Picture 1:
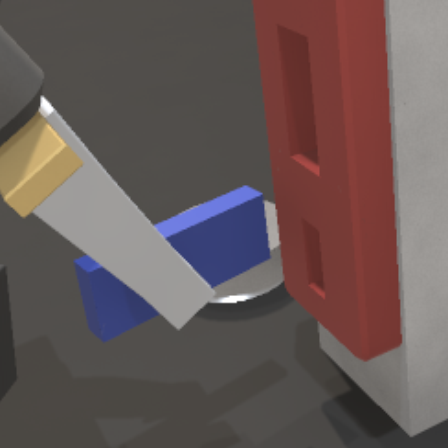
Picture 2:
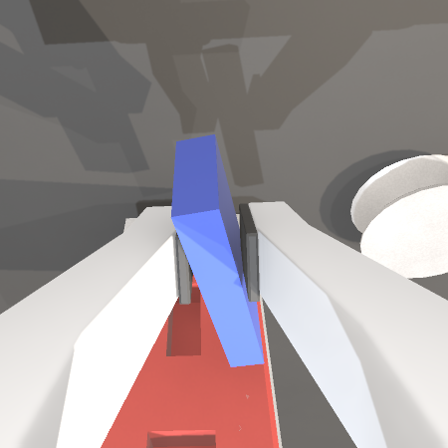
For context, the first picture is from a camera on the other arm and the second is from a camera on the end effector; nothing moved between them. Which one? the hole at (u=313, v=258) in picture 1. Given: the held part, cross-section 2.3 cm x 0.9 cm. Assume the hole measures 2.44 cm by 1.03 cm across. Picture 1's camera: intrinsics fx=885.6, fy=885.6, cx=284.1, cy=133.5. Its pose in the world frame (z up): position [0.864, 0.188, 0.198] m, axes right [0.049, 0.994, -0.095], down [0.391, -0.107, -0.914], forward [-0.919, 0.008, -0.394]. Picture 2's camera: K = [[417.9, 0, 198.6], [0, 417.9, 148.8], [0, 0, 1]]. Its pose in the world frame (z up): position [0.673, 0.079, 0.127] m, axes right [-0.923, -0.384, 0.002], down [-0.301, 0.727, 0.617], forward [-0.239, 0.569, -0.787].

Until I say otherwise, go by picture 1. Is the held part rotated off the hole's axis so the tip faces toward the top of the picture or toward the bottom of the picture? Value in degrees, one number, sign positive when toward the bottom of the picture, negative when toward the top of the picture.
-5.6
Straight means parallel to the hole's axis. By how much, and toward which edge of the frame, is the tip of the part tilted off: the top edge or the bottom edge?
5.6° toward the top edge
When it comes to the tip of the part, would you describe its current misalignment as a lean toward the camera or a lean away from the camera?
Away
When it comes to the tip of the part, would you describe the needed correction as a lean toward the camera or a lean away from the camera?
Toward
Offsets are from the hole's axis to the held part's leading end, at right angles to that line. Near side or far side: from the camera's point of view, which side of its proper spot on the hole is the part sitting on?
Far side
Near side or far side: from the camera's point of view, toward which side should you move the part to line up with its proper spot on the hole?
Near side
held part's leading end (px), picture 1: [258, 222]
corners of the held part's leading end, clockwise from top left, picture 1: [245, 185], [262, 194], [270, 258], [253, 248]
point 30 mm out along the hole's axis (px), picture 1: [225, 291]
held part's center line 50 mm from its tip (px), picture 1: [118, 287]
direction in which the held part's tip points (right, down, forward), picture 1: [0.78, -0.32, 0.54]
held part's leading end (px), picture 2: [243, 324]
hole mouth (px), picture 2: [184, 317]
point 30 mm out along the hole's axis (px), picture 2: [176, 257]
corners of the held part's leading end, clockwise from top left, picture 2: [226, 291], [254, 287], [264, 363], [230, 367]
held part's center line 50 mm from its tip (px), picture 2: [205, 204]
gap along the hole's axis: 9.0 mm
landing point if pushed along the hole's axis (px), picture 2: [243, 340]
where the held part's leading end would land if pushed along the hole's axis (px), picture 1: [283, 213]
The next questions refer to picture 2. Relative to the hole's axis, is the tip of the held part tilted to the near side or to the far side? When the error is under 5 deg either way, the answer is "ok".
ok
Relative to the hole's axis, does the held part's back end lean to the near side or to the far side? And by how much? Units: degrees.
far side, 0.6 deg
